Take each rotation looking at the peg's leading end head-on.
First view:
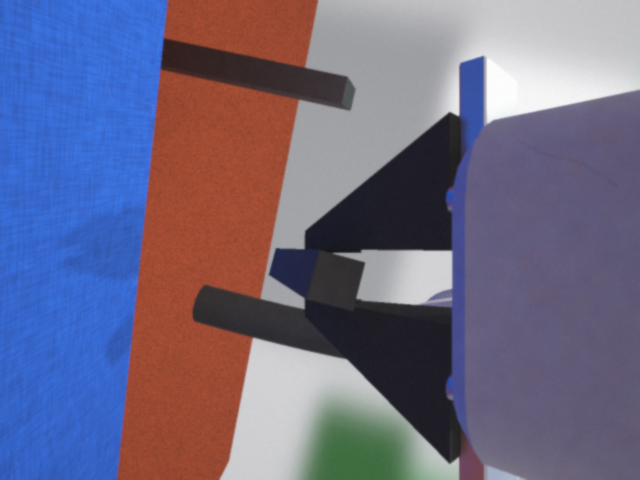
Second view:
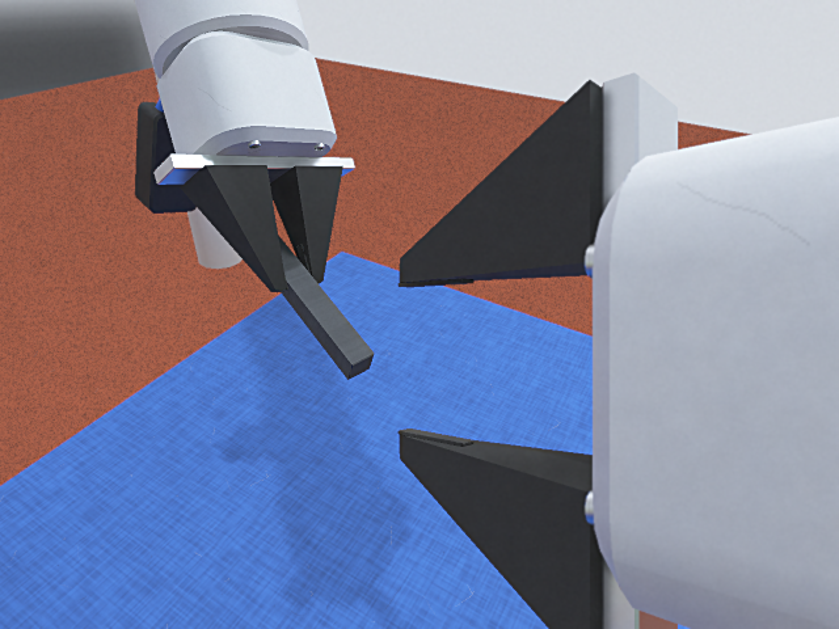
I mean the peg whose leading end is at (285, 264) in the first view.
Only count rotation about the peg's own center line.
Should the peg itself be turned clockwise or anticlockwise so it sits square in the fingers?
clockwise
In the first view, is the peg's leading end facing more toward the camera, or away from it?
away
